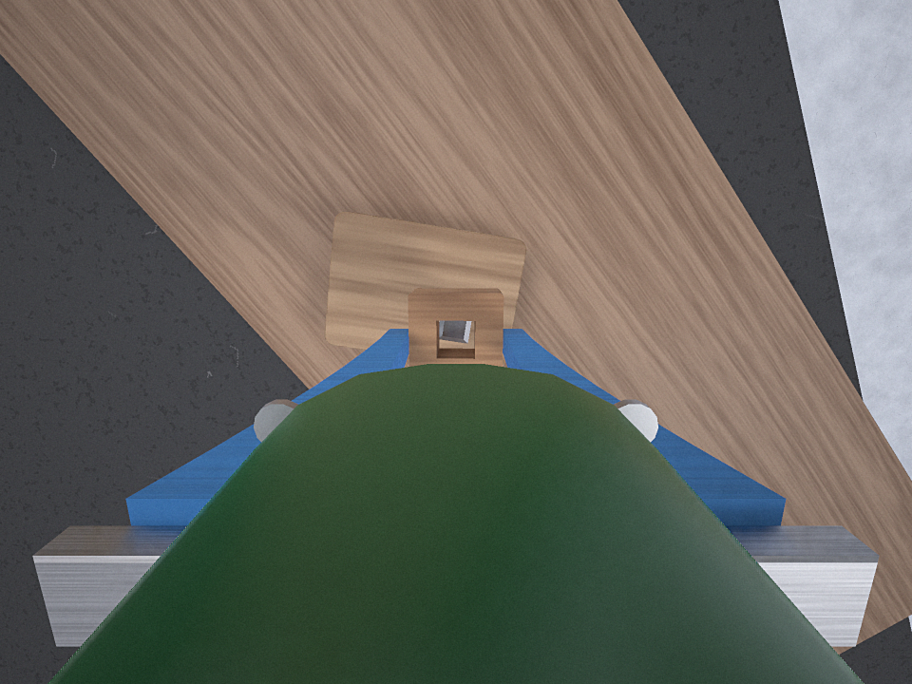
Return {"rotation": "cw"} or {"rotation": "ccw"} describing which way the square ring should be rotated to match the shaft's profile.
{"rotation": "cw"}

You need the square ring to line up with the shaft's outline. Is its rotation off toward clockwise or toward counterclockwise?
It's off toward counterclockwise.

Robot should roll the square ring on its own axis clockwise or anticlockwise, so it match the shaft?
clockwise

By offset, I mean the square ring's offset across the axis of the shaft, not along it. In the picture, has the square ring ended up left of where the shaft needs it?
No
